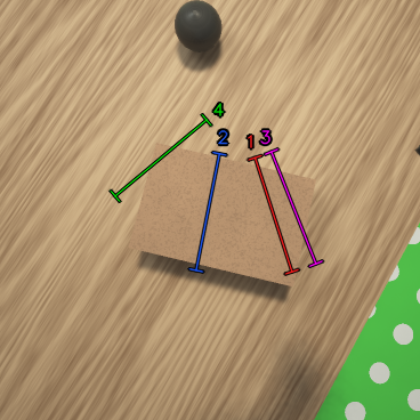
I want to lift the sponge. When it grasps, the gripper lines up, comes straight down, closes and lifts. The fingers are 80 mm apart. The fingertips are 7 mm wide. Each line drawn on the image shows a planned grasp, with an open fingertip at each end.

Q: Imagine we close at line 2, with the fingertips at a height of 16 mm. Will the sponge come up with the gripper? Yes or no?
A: Yes
